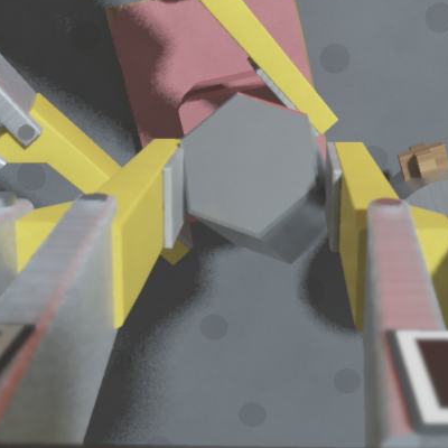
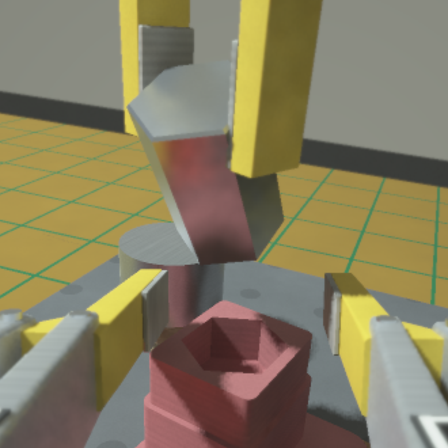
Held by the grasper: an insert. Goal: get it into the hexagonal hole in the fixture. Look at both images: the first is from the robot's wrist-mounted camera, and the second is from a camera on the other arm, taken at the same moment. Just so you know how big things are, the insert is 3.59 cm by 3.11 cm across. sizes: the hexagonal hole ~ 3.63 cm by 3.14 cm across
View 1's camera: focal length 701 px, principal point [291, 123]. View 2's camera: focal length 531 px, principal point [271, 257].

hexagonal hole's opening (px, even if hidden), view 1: [247, 154]
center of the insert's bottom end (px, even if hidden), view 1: [281, 205]
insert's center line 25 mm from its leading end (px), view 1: [267, 186]
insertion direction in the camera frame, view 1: [0.00, -0.18, 0.98]
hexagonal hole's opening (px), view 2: [235, 343]
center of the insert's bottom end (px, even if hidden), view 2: [230, 227]
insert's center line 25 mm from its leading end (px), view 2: [214, 171]
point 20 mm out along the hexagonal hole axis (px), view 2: [238, 291]
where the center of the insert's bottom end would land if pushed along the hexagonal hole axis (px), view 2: [225, 320]
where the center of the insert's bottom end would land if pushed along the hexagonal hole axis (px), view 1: [282, 174]
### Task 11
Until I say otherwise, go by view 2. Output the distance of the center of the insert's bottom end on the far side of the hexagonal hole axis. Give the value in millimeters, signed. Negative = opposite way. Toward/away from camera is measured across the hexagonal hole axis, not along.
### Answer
14
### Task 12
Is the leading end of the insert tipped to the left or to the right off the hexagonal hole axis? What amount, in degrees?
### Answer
right, 13°
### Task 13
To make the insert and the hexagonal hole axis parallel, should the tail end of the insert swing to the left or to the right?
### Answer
right
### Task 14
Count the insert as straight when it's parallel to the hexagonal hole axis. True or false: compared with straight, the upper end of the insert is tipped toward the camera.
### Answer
True
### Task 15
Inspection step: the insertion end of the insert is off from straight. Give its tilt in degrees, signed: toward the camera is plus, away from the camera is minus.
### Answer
-27°
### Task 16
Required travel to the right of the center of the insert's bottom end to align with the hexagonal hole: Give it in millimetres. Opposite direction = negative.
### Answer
4
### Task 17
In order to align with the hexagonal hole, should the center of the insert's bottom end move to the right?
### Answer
yes
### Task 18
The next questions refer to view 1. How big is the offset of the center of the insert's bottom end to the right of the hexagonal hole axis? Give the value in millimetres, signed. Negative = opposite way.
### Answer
12
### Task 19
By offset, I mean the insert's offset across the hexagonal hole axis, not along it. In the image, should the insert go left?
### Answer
Yes
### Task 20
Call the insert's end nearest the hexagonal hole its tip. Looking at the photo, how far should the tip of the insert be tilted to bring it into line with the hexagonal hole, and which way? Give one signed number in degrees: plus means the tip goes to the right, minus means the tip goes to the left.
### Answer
-8°
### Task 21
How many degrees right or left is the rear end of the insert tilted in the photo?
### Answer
8° left.
